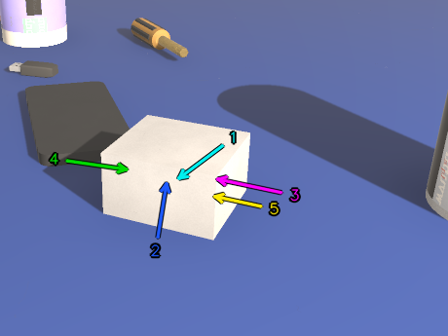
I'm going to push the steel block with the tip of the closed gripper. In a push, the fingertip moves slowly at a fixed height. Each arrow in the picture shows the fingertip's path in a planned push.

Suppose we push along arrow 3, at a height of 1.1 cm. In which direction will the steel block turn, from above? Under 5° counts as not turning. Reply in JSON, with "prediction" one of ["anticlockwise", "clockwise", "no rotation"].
{"prediction": "anticlockwise"}
